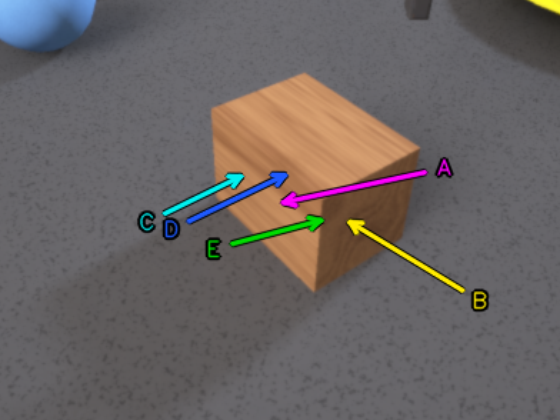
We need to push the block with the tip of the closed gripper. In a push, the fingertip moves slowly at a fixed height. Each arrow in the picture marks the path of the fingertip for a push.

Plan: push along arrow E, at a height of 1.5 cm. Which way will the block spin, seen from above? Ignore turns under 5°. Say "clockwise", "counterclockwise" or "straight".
counterclockwise
